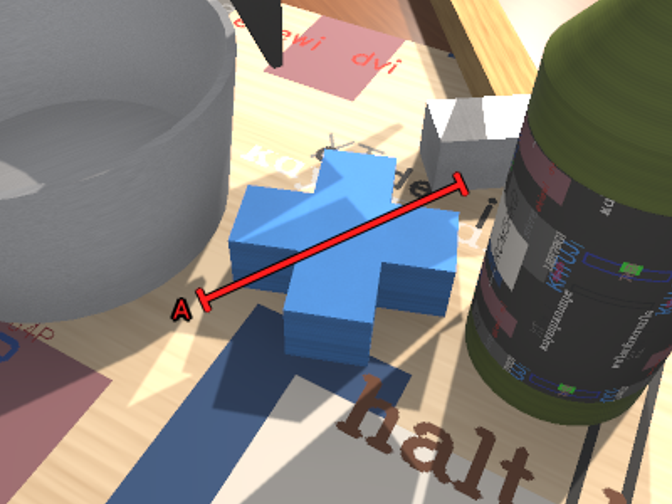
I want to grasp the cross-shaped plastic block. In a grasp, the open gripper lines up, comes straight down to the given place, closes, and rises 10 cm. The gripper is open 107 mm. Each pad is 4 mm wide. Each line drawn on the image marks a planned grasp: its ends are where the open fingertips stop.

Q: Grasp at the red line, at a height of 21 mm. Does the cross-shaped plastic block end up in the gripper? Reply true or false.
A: true
